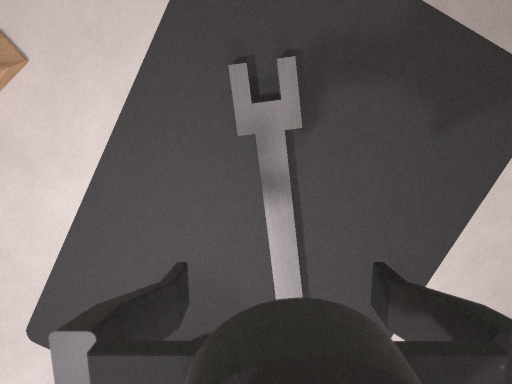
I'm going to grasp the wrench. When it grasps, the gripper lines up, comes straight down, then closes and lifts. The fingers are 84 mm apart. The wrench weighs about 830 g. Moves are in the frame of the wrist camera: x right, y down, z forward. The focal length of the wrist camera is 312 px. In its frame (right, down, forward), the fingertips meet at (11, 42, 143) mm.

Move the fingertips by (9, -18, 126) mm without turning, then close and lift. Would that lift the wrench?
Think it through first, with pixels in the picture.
Open fingertips: (230, 219) and (328, 219)
Their height above the table: 8 mm
Way in: clear.
The fingers overlap it by 6 mm from their tips.
Width at the pads: 25 mm
Once gripped, the pads press on it about 5° from head-on.
Weight: about 830 g
Center of mass: (279, 218), 1 mm horizontally from the middle of where it's gripped
The pads can hold that.
Answer: Yes

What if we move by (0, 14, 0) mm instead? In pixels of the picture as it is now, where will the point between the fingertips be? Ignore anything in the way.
(279, 313)

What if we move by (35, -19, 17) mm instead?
(345, 236)

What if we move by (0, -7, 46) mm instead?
(274, 249)

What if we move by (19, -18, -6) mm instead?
(323, 246)

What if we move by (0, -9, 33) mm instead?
(275, 251)

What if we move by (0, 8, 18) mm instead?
(277, 288)

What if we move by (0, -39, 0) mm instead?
(279, 198)

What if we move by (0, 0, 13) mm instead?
(278, 276)
